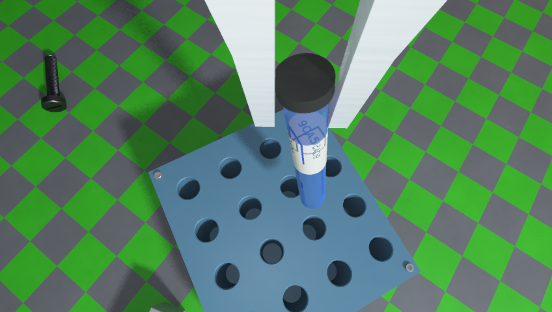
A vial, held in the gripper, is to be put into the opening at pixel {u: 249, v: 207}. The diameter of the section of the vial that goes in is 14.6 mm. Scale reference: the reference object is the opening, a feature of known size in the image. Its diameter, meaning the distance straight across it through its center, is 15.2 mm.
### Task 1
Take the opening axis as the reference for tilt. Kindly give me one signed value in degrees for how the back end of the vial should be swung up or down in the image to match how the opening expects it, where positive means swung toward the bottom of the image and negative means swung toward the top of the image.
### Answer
+6.6°
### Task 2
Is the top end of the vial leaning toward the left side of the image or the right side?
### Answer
Left side
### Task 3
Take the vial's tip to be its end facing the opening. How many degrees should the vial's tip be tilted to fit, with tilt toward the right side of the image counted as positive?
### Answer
-7.7°
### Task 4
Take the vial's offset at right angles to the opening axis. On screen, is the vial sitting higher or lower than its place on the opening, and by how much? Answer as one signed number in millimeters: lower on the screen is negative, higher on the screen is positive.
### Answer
+1.7 mm
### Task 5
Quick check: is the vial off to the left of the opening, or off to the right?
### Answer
It's off to the right.
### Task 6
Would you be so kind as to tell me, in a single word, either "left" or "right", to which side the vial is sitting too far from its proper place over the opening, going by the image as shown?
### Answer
right
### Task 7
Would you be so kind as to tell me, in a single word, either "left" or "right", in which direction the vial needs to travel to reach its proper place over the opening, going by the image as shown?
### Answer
left
